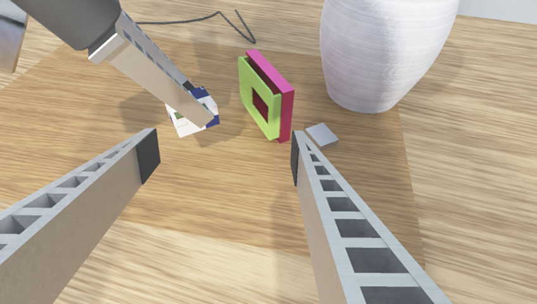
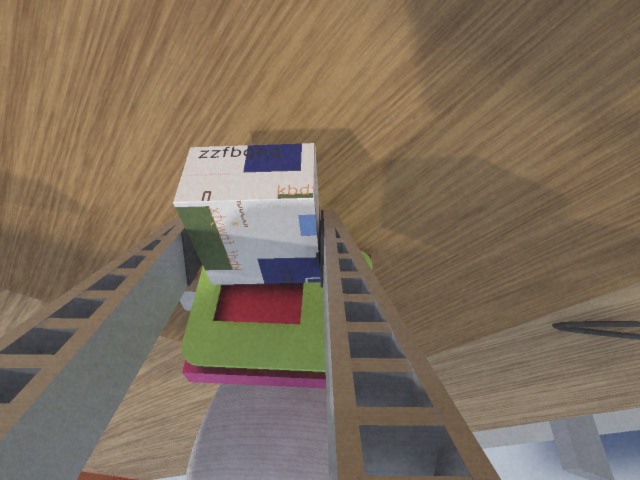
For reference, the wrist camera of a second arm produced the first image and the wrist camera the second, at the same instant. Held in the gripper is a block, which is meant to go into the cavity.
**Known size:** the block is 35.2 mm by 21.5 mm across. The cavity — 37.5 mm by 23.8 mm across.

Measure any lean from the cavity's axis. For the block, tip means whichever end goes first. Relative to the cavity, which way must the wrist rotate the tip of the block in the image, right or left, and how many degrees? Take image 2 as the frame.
Left, 2 degrees
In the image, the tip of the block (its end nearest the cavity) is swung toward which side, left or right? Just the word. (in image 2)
right
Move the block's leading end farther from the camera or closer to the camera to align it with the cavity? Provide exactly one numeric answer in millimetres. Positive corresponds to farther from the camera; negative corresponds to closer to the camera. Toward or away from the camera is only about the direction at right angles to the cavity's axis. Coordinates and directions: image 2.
12.3
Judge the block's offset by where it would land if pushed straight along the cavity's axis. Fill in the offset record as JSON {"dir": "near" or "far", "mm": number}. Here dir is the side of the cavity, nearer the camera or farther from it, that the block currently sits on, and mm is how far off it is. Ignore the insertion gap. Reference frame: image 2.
{"dir": "near", "mm": 12.3}
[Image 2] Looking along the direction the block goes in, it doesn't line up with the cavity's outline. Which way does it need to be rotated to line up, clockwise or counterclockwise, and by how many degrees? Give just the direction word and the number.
clockwise 3
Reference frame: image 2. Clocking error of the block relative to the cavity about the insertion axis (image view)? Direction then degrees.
CCW 3 deg
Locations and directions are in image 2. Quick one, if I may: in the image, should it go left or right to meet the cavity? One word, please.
left
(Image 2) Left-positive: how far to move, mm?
6.6 mm
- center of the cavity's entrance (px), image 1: (258, 105)
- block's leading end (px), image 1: (211, 104)
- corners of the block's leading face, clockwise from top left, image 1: (203, 85), (217, 105), (220, 123), (206, 104)
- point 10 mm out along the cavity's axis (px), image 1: (249, 108)
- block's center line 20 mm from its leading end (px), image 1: (191, 111)
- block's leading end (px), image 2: (269, 256)
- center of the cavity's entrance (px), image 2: (259, 297)
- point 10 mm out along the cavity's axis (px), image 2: (256, 285)
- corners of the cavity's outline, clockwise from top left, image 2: (223, 272), (304, 275), (300, 323), (212, 319)
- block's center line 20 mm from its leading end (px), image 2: (259, 217)
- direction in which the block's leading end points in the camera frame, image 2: [0.05, 0.62, 0.79]
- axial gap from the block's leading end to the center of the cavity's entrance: 45.0 mm
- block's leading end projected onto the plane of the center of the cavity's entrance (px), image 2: (280, 317)
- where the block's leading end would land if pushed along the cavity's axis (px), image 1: (254, 92)
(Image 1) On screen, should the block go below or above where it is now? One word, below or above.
below
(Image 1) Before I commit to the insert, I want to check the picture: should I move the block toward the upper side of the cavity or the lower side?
Move it toward the lower side in the picture.
